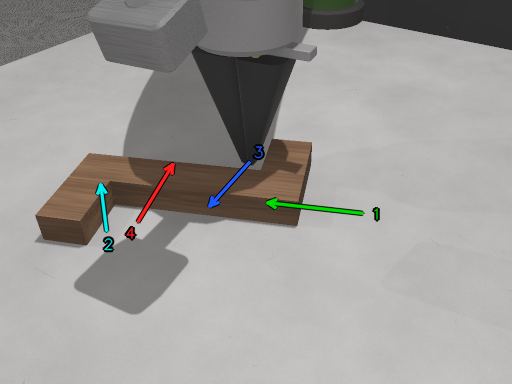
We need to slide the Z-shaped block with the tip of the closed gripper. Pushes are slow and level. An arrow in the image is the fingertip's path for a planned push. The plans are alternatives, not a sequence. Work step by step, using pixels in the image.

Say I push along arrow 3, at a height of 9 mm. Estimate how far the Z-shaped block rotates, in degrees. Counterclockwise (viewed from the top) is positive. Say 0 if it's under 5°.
Center of mass: [187, 187]
Path: [249, 162] to [210, 205]
Looking along the push, its line passes 23 mm left of the center of mass.
Pushing on the left turns it clockwise.
Answer: -20

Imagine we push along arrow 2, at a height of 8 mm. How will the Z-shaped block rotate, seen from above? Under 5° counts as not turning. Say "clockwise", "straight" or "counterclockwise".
Center of mass: [187, 187]
Path: [106, 230] to [100, 185]
Looking along the push, its line passes 54 mm left of the center of mass.
Pushing on the left turns it clockwise.
Answer: clockwise
